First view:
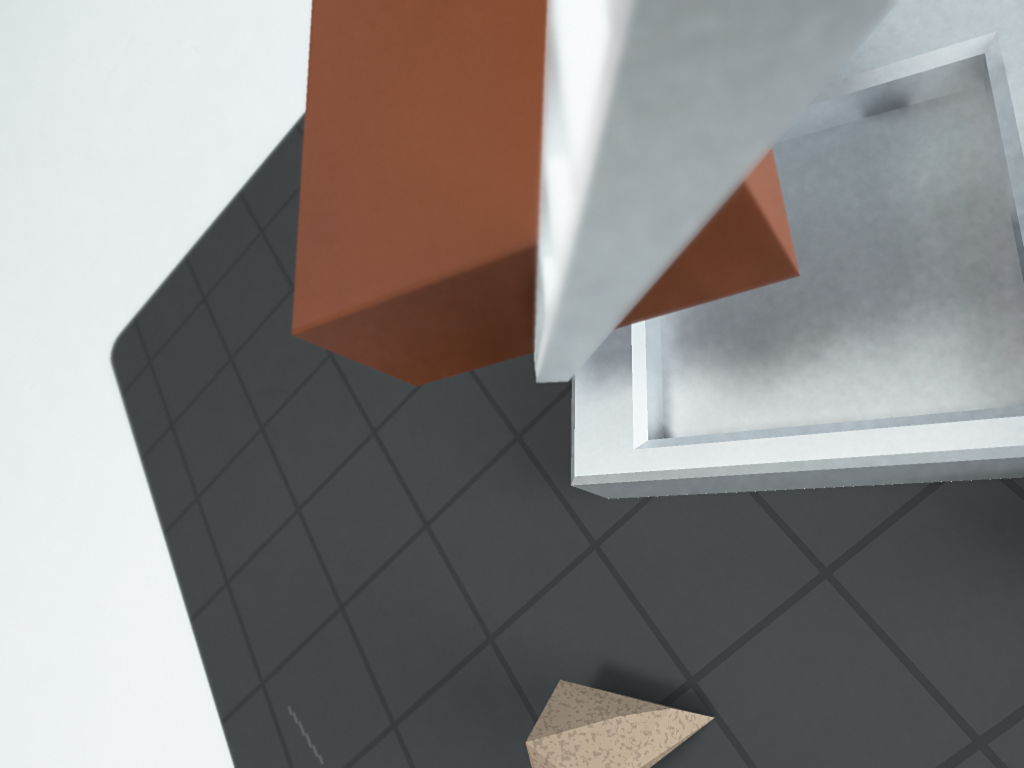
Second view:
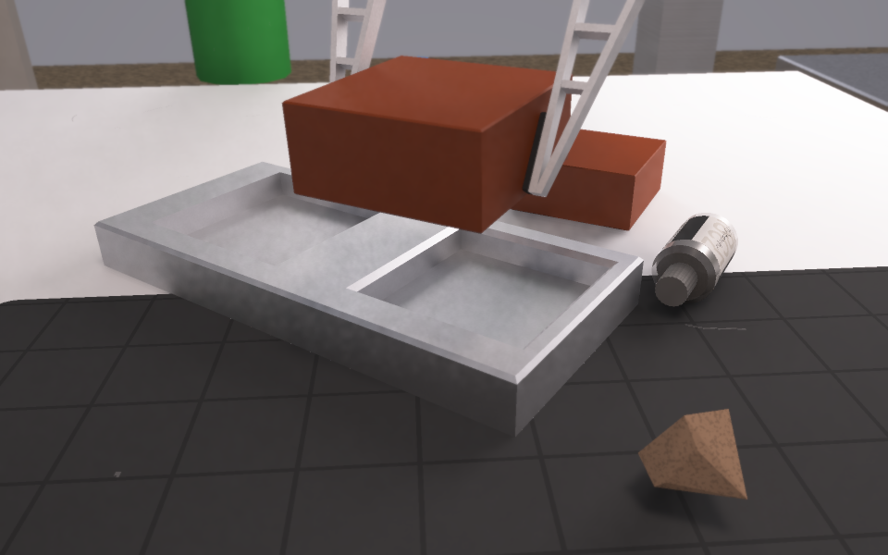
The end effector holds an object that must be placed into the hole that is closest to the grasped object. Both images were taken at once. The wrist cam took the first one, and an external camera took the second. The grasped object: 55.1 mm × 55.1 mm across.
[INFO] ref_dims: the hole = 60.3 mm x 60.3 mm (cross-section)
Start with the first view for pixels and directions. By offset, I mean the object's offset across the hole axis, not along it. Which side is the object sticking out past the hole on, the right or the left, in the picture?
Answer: left

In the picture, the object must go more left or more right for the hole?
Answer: More right

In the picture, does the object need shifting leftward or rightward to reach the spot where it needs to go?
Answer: It needs shifting rightward.

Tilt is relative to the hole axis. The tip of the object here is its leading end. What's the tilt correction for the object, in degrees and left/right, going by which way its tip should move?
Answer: 2° left

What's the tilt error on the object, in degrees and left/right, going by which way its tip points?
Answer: 2° right

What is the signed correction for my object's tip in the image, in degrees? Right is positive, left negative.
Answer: -2°

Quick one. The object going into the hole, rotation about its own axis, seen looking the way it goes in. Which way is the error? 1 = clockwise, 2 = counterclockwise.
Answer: 2

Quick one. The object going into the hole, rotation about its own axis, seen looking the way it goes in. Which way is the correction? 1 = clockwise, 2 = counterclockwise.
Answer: 1
